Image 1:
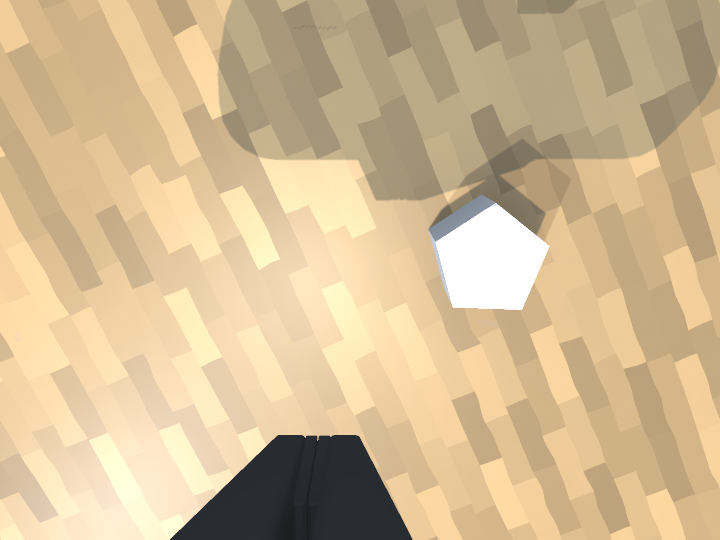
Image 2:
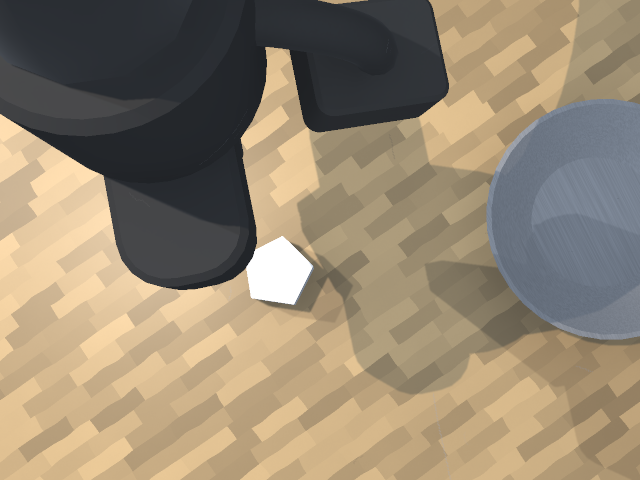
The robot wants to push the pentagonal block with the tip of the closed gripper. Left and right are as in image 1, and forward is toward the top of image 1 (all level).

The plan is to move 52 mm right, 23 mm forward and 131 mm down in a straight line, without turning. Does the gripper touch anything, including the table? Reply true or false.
true
